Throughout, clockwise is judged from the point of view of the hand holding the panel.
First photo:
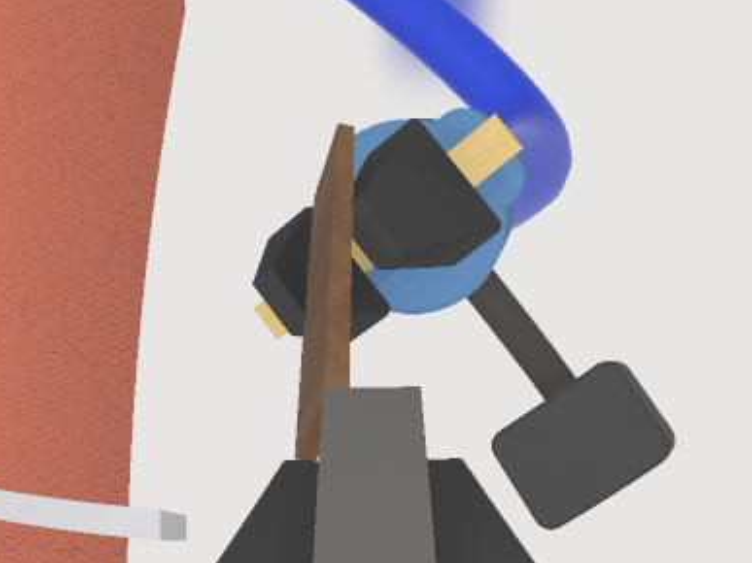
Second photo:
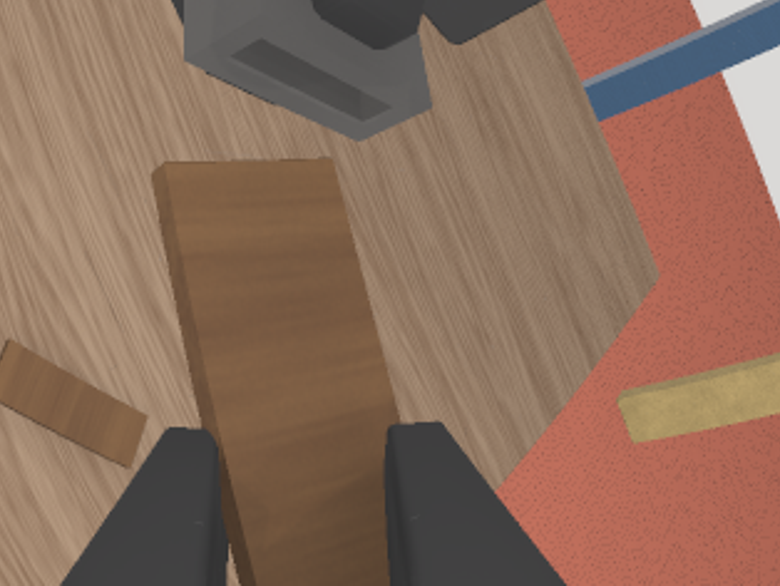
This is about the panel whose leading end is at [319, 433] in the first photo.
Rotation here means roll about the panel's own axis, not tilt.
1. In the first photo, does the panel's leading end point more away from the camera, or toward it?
toward
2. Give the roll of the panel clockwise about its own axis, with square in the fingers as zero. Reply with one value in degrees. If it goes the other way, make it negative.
33
